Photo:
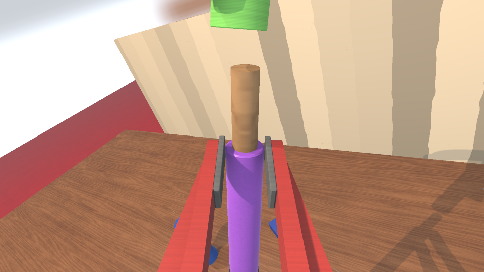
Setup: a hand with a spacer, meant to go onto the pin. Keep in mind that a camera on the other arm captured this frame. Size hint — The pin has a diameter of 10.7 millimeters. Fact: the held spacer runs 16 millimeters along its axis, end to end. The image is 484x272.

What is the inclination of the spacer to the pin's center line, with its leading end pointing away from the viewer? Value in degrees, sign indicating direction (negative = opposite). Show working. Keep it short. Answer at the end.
If it were straight, the spacer would be seen about 84° from end-on
It's seen about 90° from end-on
Its tail end leans 90 - 84 = 6° away from the viewer, so its leading end points toward the viewer
Answer: -6

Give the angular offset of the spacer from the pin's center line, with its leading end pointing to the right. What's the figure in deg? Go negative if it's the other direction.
-4

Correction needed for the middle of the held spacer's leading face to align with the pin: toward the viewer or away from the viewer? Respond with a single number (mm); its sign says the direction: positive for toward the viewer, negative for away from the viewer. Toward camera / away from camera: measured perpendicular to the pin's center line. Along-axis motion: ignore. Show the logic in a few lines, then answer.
Leading end at (238, 28), pin at (245, 67)
Gap along the axis ≈ 13.0 mm
Pushed straight on, it lands at (238, 66)
Its miss has a component of 1.3 px away from the viewer
Scale that way ≈ 0.67 px/mm
Offset = 1.3 / 0.67 = 1.9 mm
Answer: 1.9
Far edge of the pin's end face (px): (245, 64)
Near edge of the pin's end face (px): (245, 71)
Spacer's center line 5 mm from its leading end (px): (239, 13)
